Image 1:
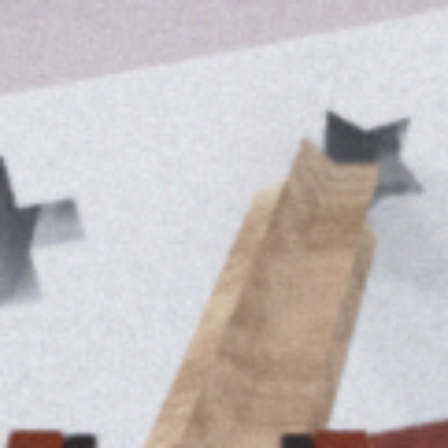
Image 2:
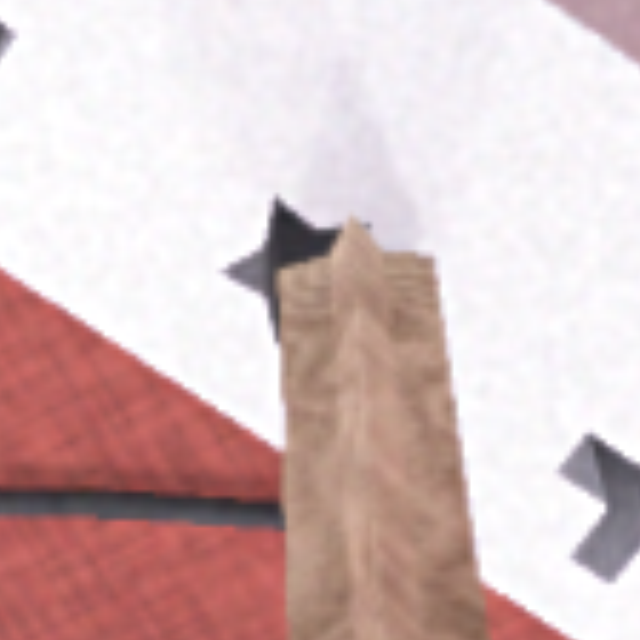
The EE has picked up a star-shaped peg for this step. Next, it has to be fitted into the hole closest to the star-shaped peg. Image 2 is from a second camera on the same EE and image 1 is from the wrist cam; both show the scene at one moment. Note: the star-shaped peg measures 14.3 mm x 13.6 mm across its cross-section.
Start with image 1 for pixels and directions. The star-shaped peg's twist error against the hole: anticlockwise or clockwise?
The twist error is clockwise.

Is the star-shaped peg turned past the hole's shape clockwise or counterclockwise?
clockwise

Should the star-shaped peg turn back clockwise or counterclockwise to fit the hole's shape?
counterclockwise

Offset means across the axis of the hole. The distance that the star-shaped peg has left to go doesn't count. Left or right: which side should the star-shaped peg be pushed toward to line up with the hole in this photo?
right

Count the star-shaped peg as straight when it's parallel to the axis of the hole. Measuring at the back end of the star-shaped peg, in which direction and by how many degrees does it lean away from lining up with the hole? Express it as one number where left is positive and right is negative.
+7.7°

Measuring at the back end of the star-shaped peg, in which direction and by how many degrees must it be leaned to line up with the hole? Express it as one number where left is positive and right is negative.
-7.7°

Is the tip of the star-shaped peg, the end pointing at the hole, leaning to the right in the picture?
Yes

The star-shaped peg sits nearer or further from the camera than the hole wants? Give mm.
Further, 3.0 mm.

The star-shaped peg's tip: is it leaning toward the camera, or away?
away

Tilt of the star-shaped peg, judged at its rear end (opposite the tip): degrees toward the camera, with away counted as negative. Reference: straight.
5.2°

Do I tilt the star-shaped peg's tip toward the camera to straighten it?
Yes.
